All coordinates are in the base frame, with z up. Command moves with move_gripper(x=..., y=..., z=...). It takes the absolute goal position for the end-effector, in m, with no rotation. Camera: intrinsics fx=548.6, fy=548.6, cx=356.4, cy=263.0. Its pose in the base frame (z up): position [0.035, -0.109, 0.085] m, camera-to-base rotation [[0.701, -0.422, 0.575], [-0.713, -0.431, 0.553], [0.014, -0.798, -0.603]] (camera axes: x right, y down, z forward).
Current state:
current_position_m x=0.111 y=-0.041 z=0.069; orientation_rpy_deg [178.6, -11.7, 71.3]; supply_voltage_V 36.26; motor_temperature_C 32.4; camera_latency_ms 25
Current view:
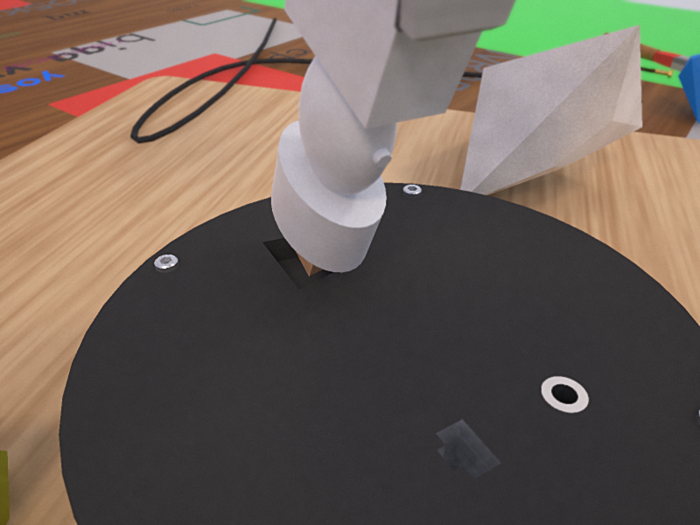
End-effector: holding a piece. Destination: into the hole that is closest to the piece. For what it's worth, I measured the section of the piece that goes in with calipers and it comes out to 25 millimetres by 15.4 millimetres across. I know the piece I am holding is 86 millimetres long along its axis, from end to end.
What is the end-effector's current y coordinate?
-0.041 m
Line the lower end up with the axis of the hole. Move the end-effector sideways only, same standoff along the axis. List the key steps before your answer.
Now at x=0.111 y=-0.041 z=0.069
Move by x=0.002 y=0.007 z=0.000
x: 0.111 + 0.002 = 0.113
y: -0.041 + 0.007 = -0.034
z: 0.069 + 0.000 = 0.069
Final answer: move_gripper(x=0.113, y=-0.034, z=0.069)
